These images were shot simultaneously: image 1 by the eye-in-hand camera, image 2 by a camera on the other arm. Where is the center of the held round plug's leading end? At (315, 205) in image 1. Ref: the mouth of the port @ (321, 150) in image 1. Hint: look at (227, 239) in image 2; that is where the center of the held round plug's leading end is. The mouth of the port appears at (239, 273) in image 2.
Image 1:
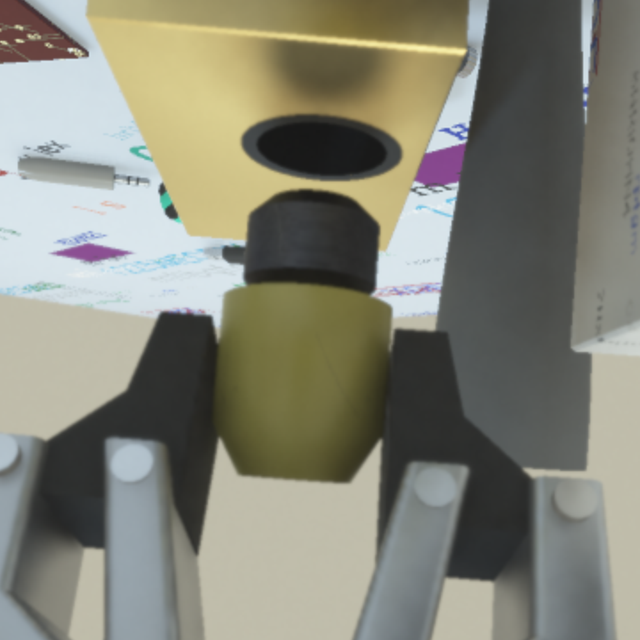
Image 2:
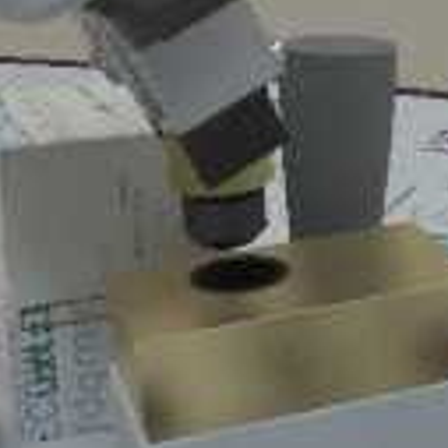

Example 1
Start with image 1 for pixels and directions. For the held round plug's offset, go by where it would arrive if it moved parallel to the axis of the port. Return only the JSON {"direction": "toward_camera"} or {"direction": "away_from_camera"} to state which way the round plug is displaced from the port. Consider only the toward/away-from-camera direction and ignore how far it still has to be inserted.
{"direction": "toward_camera"}
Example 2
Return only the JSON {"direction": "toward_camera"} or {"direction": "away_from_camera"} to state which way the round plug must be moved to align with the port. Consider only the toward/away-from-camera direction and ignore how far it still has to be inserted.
{"direction": "away_from_camera"}
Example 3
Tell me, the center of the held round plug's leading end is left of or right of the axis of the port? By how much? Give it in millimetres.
0 mm
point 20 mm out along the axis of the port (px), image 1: (310, 288)
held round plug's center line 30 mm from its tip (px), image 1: (298, 421)
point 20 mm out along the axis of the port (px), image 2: (231, 189)
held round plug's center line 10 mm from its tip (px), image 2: (223, 196)
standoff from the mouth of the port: 9 mm
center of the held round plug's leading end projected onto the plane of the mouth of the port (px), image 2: (230, 275)
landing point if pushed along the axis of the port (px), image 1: (320, 144)
